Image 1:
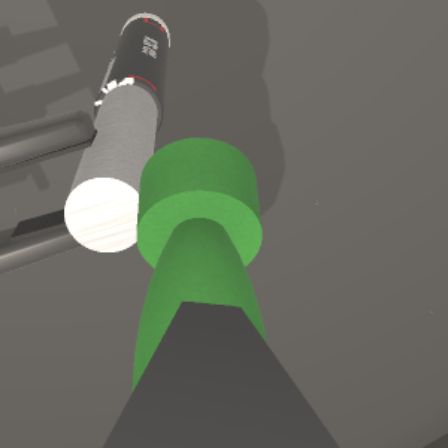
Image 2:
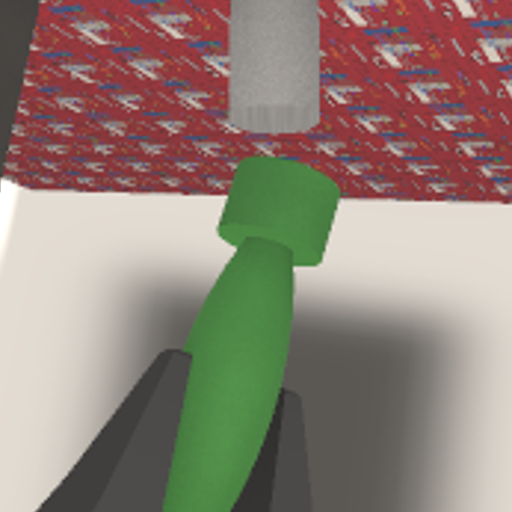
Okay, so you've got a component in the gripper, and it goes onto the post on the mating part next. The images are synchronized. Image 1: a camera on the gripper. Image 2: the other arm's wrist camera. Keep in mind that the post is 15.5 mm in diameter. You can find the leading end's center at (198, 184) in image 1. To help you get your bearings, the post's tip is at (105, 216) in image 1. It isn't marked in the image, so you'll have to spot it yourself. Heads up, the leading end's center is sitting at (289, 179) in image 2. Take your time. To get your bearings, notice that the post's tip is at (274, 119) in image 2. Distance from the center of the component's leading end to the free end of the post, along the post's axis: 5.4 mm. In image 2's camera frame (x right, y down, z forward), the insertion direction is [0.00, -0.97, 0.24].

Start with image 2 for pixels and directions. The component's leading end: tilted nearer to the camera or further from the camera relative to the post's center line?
Further
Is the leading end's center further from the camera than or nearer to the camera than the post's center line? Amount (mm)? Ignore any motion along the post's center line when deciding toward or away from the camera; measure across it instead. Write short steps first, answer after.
Image 2: leading end at (289, 179), post at (274, 119)
Image 1: leading end at (198, 184), post at (105, 216)
Let g be the gap along the axis, d the offset away from image 2's camera, and s the offset to the right in image 2
s ≈ 2.7 mm
In image 2 it looks 11.2 mm out along the axis: 0.95 g + 0.32 d = 11.2
In image 1 it looks 14.5 mm across the axis (right is positive): 0.84 d - 0.54 s = 14.5
Solving: g = 5.4 mm, d = 19.0 mm
Answer: Further, 19.0 mm
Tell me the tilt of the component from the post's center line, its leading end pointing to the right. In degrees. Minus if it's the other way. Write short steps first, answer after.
Leading end at (289, 179)
50 mm back along its center line: (209, 441)
If it were straight, that would be at (290, 453)
The difference has a component of 80.5 px to the left
At about 5.75 px/mm, that's 80.5 / 5.75 = 14.0 mm
Its tail end leans asin(14.0 / 50) = 16° that way, so its leading end points to the right
Answer: 16
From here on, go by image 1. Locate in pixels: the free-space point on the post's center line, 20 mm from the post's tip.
(94, 267)
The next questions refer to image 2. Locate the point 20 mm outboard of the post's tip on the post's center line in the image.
(274, 235)
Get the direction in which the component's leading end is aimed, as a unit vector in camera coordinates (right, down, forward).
[0.28, -0.91, 0.32]
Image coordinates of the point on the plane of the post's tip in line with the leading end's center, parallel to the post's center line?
(289, 152)
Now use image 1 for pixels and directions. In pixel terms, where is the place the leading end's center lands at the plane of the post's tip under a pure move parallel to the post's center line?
(197, 173)
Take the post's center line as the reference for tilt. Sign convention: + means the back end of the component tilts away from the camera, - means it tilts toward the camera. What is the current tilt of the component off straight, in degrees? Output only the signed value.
+17
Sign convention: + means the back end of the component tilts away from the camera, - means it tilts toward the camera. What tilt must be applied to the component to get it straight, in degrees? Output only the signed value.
-17
